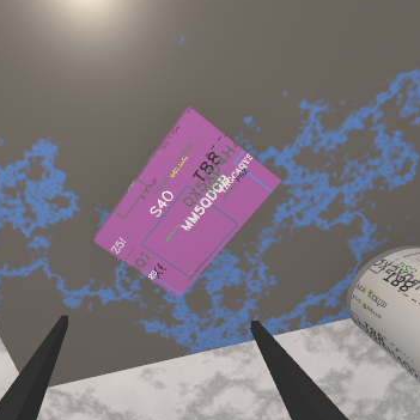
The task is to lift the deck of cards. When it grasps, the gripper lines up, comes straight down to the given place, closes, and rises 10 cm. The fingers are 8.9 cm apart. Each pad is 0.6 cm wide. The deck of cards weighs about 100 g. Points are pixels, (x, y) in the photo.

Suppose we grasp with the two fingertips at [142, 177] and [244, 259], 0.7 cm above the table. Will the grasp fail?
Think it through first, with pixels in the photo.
Way in: a finger hits the deck of cards at [140, 183].
Answer: Yes
